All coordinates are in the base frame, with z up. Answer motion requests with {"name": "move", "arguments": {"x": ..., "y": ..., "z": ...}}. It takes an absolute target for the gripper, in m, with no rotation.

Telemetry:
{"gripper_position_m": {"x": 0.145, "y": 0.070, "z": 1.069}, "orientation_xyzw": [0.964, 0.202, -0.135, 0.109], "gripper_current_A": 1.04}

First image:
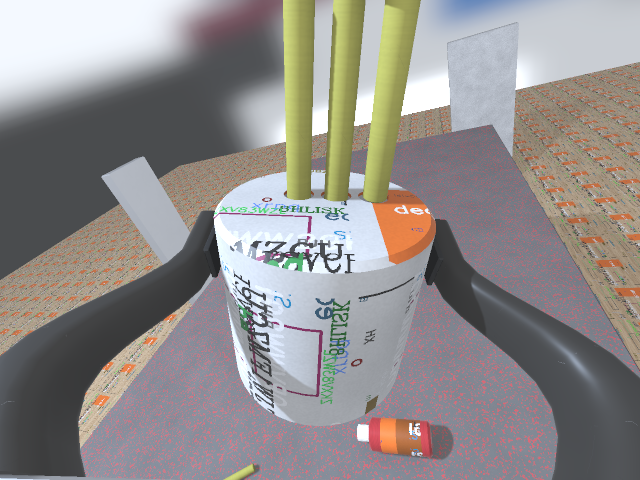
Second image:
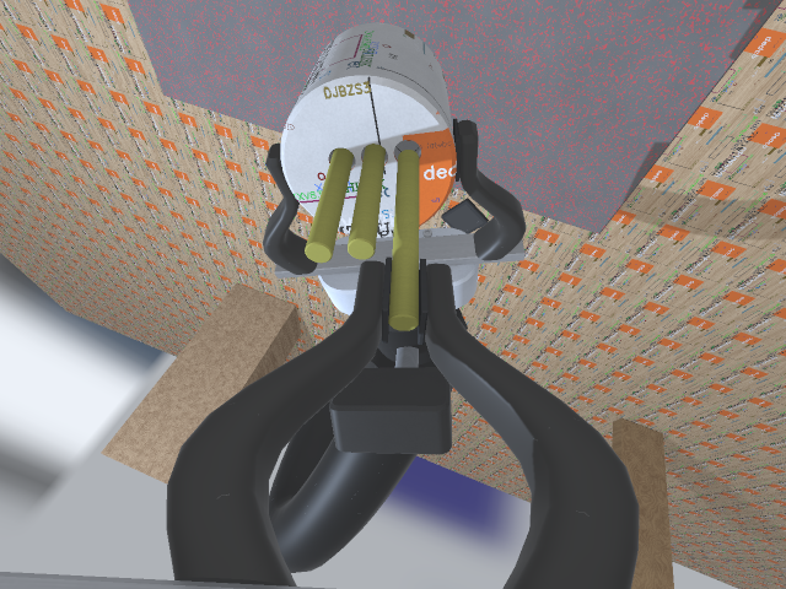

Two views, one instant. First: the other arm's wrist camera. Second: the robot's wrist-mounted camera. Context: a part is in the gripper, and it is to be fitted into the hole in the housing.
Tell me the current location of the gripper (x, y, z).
{"x": 0.145, "y": 0.070, "z": 1.069}
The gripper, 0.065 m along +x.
{"name": "move", "arguments": {"x": 0.210, "y": 0.070, "z": 1.069}}
